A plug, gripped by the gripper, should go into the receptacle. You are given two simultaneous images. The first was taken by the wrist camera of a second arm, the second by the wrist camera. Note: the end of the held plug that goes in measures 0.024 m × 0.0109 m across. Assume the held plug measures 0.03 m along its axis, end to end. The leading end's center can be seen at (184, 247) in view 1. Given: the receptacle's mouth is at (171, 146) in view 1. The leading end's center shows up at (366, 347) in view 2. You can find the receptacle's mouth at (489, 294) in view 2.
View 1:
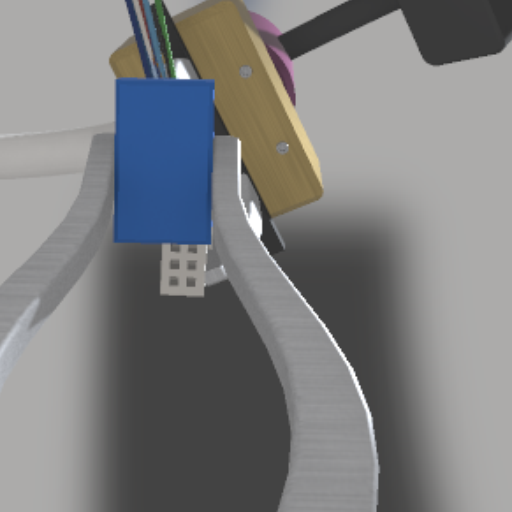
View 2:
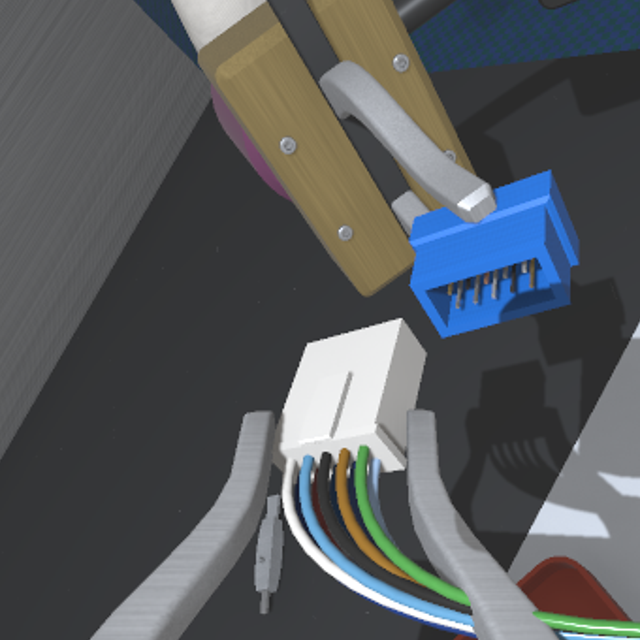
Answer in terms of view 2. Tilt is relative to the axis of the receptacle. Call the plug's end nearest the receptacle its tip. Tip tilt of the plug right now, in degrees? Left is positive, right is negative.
-2°
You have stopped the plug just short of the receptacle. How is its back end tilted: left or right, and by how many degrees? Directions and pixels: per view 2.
Left, 2°
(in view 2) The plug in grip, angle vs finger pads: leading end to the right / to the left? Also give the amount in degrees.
right, 11°
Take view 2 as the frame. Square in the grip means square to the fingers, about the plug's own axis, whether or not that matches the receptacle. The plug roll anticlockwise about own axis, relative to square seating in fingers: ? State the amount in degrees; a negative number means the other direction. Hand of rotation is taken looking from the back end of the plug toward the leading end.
29
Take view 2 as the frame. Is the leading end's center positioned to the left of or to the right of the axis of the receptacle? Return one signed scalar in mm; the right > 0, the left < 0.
-23.9
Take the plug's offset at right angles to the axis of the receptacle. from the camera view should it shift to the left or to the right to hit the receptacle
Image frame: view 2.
to the right
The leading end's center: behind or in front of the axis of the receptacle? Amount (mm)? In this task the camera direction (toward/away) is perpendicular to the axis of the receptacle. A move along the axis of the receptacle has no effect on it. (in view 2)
behind, 11.9 mm
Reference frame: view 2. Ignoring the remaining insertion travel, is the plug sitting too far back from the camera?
Yes.
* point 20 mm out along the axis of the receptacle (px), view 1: (176, 135)
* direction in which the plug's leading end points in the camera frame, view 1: [-0.01, 0.02, -1.00]
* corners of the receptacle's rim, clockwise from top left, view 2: (424, 290), (536, 257), (555, 298), (447, 328)
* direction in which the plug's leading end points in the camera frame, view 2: [0.20, -0.76, 0.63]
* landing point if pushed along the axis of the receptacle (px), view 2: (373, 317)
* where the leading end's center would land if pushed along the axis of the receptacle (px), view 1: (182, 259)
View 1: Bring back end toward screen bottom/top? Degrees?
Toward screen top, 3°
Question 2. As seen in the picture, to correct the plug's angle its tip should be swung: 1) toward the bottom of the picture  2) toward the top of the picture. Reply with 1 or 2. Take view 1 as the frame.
1
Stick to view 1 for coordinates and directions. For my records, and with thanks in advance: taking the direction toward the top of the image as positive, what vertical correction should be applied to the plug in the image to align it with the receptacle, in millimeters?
+26.6 mm
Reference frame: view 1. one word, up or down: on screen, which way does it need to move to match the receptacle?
up
